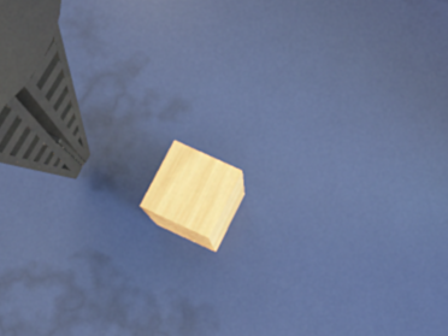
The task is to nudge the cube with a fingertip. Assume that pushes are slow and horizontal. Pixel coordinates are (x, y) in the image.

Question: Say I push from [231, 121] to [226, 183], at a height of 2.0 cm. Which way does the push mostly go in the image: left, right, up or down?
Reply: down

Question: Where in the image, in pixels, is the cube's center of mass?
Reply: [196, 199]

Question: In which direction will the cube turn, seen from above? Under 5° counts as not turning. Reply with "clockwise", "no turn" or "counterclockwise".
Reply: clockwise
